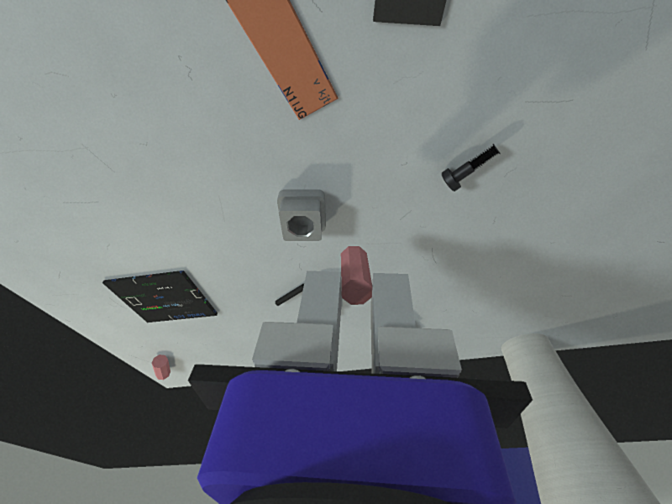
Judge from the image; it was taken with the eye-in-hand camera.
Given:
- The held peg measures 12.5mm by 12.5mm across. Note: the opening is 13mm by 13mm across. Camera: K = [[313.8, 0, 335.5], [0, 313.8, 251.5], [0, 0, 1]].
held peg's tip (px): [353, 257]
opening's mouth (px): [300, 226]
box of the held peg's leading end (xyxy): [340, 246, 366, 268]
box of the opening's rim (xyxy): [287, 216, 313, 235]
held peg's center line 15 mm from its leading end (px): [355, 274]
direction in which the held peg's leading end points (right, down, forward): [0.00, -0.49, 0.87]
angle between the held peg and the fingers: 13°
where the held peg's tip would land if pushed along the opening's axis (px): [352, 232]
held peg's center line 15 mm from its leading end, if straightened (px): [355, 281]

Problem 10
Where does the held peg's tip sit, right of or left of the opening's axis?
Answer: right

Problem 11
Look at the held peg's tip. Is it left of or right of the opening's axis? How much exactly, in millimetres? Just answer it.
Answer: 26.8 mm right

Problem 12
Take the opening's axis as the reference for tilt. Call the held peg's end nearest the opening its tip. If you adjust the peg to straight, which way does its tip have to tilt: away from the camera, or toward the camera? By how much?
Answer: Toward the camera, 17 degrees

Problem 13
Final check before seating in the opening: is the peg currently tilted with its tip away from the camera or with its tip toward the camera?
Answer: It is tilted with its tip 17° away from the camera.

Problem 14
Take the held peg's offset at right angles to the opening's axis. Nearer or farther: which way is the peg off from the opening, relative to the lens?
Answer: Farther

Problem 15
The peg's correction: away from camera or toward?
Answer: Toward the camera.

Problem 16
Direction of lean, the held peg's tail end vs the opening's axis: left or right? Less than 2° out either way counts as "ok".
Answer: ok
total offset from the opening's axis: 27.0 mm
